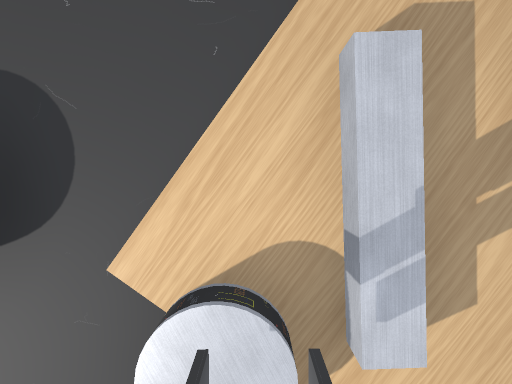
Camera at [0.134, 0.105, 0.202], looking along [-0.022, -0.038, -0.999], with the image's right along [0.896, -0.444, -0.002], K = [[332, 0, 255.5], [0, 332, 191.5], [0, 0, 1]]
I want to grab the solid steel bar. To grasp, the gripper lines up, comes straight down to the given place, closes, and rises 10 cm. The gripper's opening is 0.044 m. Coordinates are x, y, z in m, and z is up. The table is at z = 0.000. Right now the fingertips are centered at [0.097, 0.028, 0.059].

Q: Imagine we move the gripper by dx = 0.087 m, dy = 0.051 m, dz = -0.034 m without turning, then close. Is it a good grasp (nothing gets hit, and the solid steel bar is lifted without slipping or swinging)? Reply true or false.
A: false

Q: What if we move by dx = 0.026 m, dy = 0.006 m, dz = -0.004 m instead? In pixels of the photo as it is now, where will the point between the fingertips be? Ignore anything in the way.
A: [303, 329]

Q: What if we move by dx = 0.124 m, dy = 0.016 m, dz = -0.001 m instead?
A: [497, 215]
